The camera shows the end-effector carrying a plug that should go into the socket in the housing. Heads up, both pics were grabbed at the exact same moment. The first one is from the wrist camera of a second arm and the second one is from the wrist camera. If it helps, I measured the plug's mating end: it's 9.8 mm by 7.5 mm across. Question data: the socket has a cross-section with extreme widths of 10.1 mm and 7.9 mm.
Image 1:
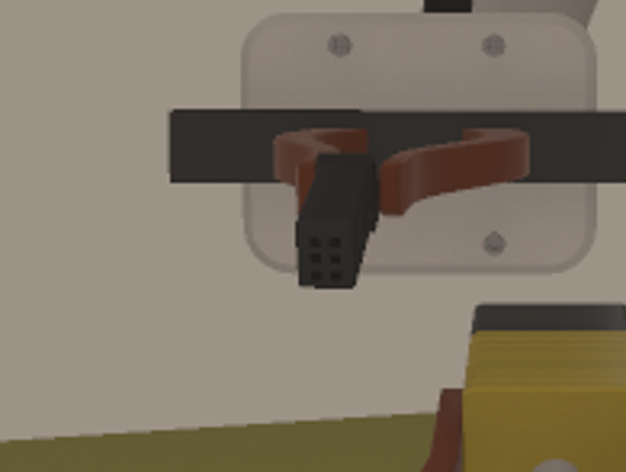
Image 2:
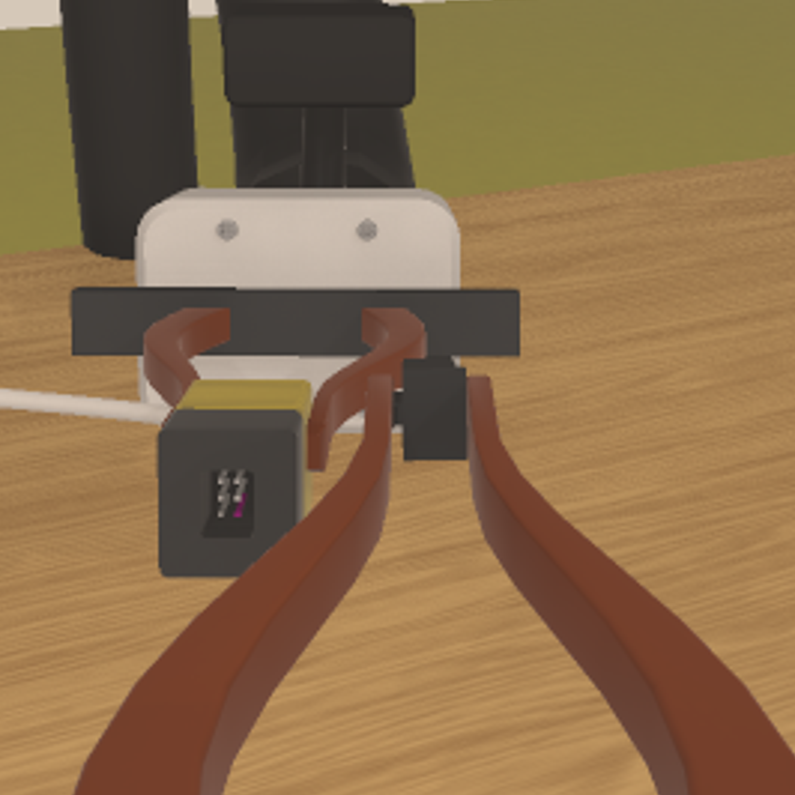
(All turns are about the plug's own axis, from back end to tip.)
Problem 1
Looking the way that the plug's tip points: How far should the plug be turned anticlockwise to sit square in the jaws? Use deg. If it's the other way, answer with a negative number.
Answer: -1

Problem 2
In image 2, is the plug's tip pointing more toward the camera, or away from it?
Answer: Away

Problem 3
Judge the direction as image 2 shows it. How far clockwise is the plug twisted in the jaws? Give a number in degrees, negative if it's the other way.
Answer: -1

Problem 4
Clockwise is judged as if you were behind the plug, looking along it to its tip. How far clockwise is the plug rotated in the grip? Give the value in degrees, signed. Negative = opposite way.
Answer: -1
